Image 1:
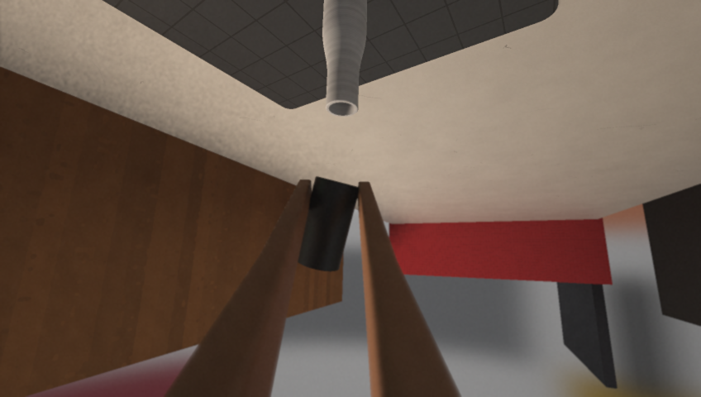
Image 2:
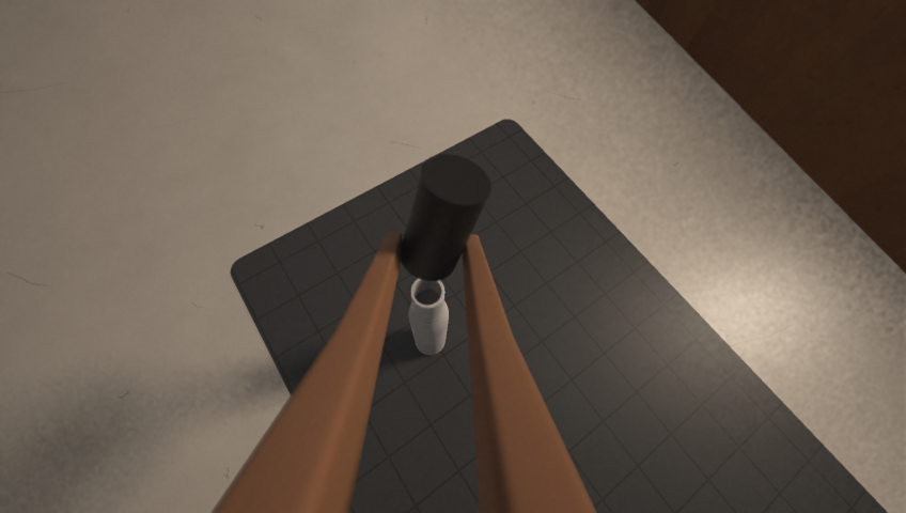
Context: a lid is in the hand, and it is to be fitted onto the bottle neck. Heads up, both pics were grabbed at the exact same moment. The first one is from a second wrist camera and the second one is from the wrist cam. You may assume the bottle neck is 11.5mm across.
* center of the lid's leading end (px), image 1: (338, 181)
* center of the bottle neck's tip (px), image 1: (342, 109)
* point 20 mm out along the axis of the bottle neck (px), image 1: (340, 163)
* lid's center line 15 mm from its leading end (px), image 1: (327, 224)
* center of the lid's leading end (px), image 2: (428, 257)
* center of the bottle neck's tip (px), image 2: (427, 291)
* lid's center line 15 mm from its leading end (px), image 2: (441, 221)
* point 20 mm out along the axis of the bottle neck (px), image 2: (426, 269)
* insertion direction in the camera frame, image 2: [-0.05, 0.40, 0.92]
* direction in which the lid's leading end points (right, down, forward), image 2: [-0.26, 0.59, 0.77]
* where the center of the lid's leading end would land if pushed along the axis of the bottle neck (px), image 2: (429, 288)
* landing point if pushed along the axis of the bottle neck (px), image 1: (340, 110)
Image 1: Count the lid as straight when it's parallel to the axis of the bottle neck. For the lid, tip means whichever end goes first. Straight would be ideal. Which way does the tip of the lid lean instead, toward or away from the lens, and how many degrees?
Toward the lens, 14°
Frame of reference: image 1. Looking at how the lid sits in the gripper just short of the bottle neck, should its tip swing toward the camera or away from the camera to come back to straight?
Its tip should swing 14° away from the camera.
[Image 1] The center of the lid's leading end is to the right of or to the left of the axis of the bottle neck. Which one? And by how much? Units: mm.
left, 1 mm
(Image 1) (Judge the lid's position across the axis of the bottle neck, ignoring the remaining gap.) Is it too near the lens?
No
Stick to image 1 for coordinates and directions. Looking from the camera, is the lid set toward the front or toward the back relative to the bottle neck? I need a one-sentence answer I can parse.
It is set toward the back.
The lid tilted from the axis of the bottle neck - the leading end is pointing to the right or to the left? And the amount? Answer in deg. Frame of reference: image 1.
right, 12 deg
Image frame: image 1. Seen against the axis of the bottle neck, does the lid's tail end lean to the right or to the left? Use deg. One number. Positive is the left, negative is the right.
+12
